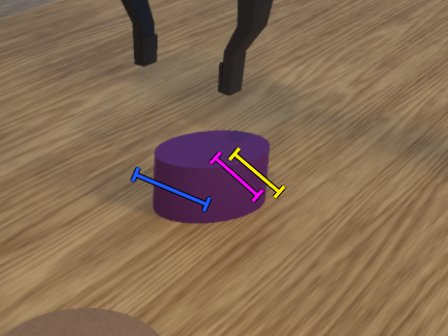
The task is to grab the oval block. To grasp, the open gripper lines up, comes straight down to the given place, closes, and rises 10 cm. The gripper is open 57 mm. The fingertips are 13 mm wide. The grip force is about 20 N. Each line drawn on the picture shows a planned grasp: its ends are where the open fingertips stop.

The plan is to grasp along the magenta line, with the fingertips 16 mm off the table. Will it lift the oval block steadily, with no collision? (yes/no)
yes
